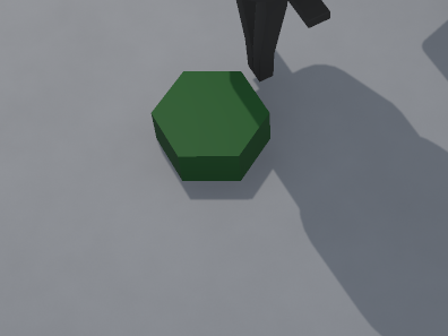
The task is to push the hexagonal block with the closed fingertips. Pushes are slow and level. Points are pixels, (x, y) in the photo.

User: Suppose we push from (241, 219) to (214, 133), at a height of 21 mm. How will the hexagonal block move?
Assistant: It slides along with almost no turn.
